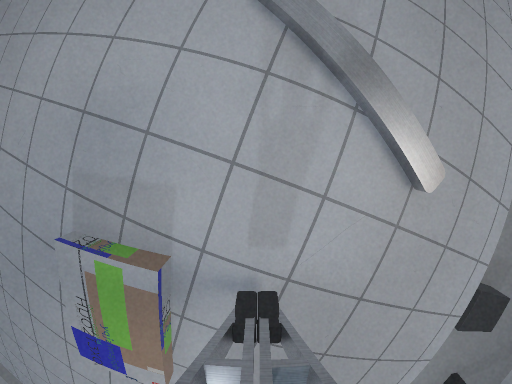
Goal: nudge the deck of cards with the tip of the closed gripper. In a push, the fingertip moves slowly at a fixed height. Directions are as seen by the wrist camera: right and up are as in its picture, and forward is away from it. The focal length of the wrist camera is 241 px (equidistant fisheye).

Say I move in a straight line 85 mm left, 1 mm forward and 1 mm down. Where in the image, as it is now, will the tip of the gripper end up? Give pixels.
[101, 285]

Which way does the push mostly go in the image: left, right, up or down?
left

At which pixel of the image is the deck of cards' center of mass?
[115, 318]

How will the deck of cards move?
It slides, and turns counterclockwise by about 35° (seen from above).

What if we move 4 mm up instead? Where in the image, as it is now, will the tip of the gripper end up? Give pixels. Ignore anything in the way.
[257, 291]

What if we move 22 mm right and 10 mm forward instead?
[300, 290]

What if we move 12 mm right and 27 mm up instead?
[283, 243]

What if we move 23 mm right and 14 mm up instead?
[305, 271]
